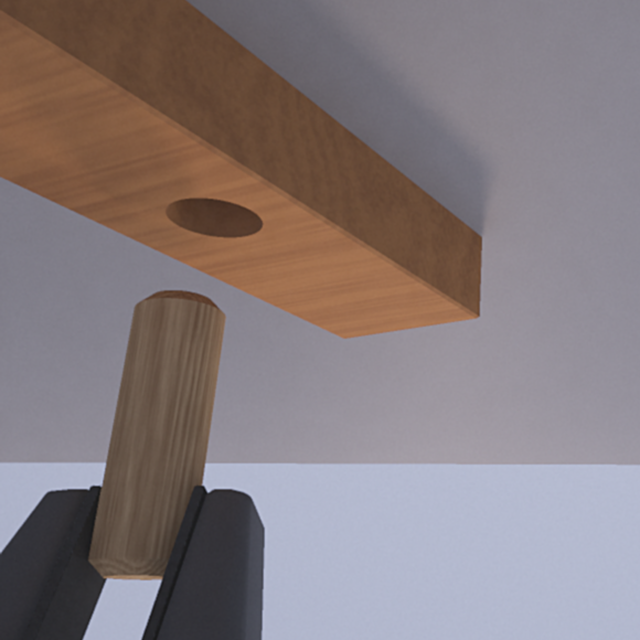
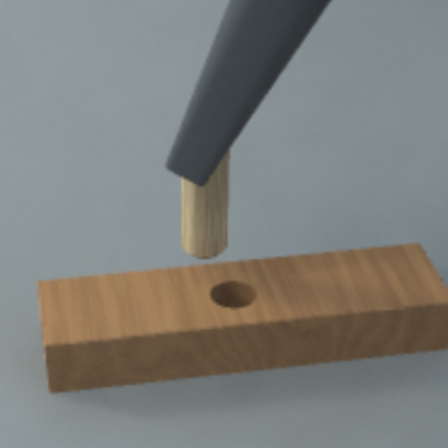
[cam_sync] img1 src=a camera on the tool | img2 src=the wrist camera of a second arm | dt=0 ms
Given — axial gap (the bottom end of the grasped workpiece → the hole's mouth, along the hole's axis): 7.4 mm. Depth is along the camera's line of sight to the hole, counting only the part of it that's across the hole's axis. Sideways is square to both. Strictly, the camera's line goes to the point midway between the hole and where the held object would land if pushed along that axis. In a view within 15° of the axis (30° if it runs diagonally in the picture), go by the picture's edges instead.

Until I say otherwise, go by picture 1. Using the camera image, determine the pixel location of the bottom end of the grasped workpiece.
[183, 300]
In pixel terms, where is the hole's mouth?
[214, 218]
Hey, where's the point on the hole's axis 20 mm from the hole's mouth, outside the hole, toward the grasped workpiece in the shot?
[189, 378]
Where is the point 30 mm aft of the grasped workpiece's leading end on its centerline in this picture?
[143, 546]
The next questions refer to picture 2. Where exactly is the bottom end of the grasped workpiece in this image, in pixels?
[204, 250]
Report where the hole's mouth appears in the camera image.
[233, 294]
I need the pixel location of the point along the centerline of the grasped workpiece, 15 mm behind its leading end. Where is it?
[205, 196]
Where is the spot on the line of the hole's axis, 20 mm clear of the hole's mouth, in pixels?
[235, 222]
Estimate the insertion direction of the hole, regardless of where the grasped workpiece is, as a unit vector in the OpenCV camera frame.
[0.01, 0.79, 0.61]
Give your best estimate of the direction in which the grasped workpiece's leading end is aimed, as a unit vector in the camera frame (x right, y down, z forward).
[0.01, 0.79, 0.62]
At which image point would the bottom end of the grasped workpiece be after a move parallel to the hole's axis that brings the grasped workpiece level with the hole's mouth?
[204, 276]
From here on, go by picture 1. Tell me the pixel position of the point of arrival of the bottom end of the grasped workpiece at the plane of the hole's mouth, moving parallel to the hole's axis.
[191, 247]
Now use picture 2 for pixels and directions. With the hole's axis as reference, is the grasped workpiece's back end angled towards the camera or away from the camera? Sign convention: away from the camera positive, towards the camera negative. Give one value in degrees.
-0.5
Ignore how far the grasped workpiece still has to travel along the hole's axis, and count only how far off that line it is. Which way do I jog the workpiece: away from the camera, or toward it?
toward
